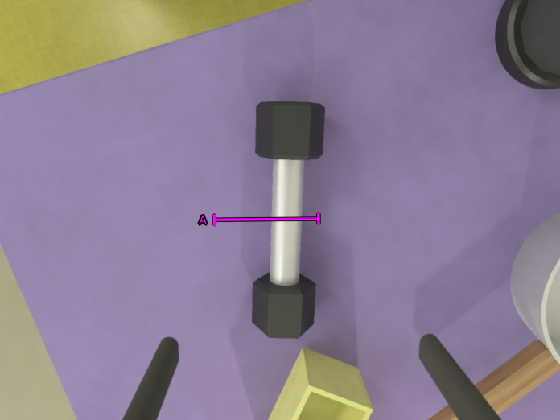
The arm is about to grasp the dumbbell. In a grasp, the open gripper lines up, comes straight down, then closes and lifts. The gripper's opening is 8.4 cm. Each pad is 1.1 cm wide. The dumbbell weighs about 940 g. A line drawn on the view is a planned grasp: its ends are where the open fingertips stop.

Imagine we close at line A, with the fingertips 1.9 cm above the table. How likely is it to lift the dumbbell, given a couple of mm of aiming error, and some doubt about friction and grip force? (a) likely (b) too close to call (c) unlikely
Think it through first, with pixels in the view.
Open fingertips: (214, 219) and (318, 218)
Way in: clear.
The fingers overlap it by 1.6 cm from their tips.
Width at the pads: 2.3 cm
Once gripped, the pads press on it head-on.
Weight: about 940 g
Center of mass: (286, 220), 0.0 cm horizontally from the middle of where it's gripped
The pads can hold that.
Answer: a
